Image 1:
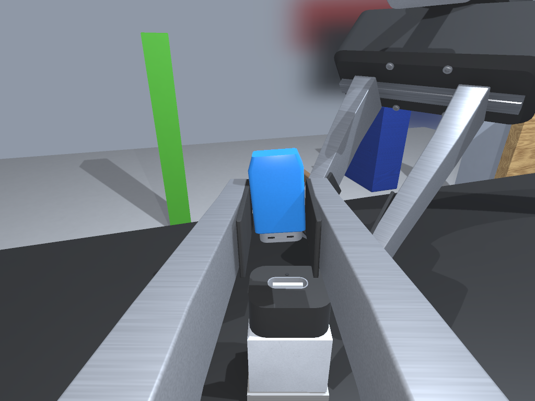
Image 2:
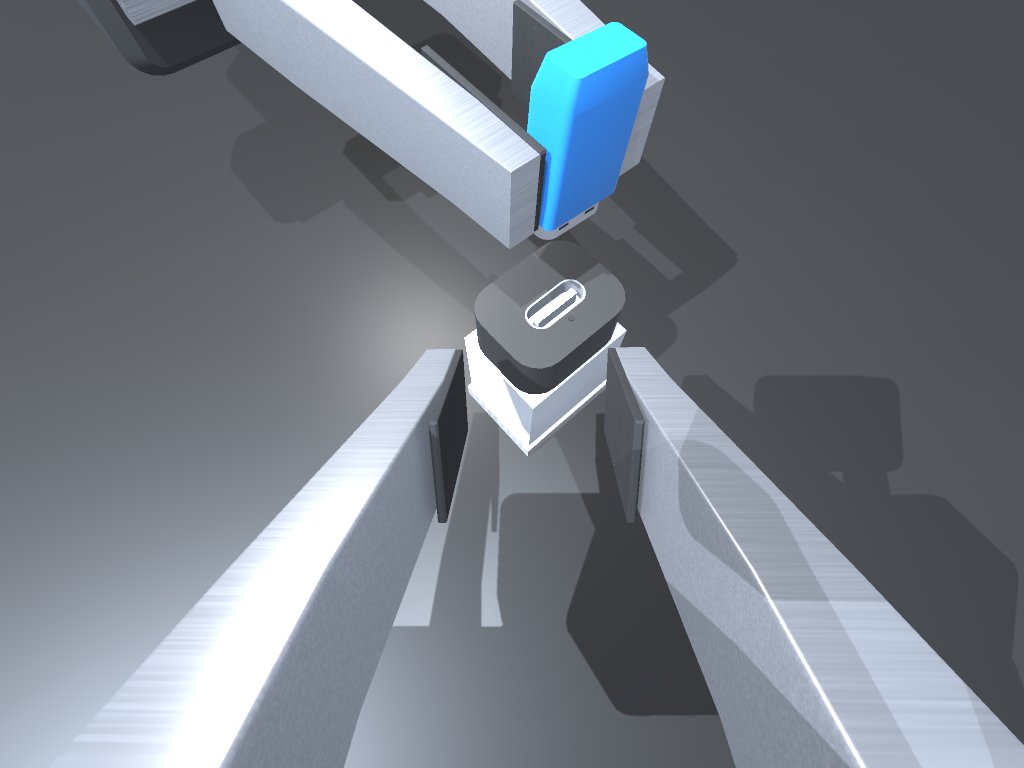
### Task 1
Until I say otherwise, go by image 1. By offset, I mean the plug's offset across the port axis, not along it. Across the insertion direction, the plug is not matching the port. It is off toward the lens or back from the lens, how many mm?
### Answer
Toward the lens, 5.1 mm.
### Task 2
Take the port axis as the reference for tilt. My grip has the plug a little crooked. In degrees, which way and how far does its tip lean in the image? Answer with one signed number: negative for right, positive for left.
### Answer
-4°
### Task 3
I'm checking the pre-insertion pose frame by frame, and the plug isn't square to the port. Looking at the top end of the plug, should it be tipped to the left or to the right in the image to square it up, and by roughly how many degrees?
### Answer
To the right, about 4°
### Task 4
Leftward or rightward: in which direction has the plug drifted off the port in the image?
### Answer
Leftward
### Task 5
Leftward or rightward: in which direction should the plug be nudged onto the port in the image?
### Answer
Rightward
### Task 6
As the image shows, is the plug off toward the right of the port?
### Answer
No
